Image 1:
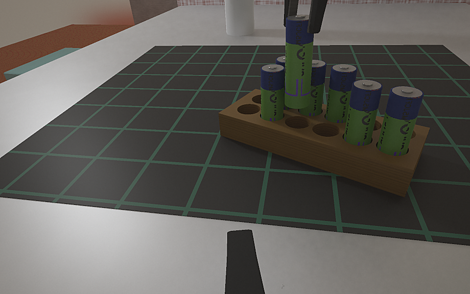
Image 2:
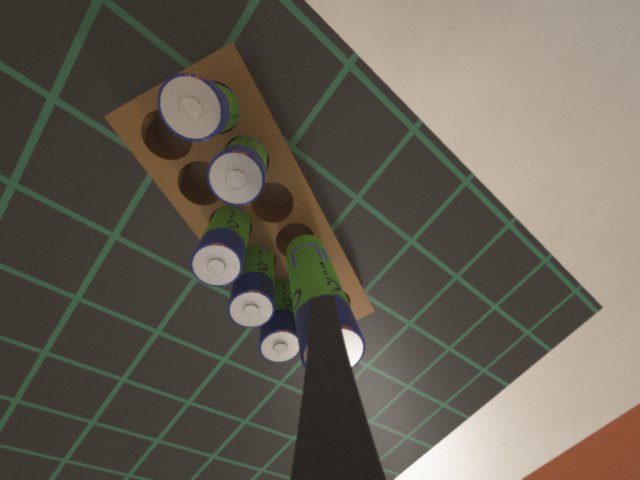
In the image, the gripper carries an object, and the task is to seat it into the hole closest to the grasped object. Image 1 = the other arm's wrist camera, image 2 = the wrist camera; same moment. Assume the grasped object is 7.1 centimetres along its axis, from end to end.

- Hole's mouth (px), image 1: (297, 122)
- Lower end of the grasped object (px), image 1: (297, 103)
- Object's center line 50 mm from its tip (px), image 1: (299, 44)
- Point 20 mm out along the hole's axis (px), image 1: (299, 101)
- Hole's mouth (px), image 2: (295, 241)
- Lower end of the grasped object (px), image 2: (305, 252)
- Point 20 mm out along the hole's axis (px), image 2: (298, 256)
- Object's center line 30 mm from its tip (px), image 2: (314, 283)
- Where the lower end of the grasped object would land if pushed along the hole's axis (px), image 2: (302, 237)
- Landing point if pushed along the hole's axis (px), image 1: (295, 124)
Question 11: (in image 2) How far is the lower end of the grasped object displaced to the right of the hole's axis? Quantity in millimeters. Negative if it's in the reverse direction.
4.2
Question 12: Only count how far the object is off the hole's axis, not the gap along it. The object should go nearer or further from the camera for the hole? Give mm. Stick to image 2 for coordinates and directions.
Further, 1.5 mm.
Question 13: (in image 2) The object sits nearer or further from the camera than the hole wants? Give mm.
Nearer, 1.5 mm.
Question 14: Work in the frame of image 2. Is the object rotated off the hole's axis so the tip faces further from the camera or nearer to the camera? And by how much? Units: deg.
0°
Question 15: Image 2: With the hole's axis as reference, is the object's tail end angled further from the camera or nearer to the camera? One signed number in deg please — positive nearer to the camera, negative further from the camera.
0
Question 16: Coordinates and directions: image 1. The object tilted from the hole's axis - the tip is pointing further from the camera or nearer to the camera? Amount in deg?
Further, 1°
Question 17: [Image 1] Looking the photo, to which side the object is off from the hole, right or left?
Left
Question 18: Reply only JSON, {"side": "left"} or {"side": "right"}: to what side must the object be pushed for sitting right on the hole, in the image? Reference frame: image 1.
{"side": "right"}
